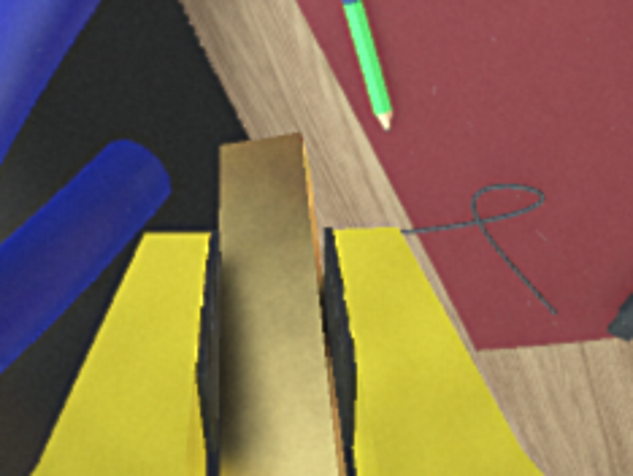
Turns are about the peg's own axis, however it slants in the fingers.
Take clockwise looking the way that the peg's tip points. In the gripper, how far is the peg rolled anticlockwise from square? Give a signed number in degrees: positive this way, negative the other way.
11

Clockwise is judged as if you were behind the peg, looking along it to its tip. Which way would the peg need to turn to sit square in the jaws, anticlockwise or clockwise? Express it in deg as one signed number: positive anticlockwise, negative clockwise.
-11

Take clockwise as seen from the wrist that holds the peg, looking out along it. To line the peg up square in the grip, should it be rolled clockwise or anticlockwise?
Clockwise

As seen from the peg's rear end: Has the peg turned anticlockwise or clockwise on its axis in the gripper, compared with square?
Anticlockwise
